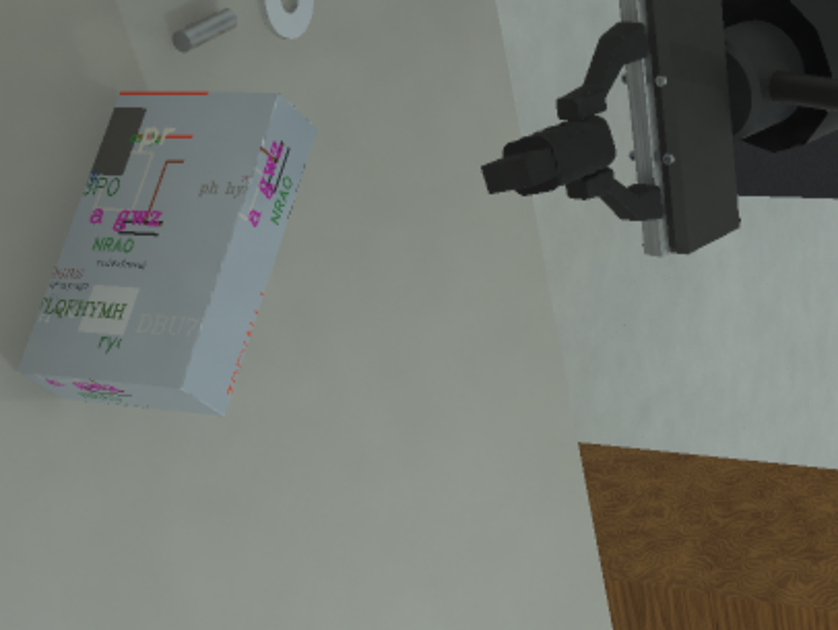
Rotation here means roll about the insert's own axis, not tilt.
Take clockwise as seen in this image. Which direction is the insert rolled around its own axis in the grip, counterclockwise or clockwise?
counterclockwise
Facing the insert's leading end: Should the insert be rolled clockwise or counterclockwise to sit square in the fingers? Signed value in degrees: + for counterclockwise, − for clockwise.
-13
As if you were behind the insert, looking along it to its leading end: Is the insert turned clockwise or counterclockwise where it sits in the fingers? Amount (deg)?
13° clockwise
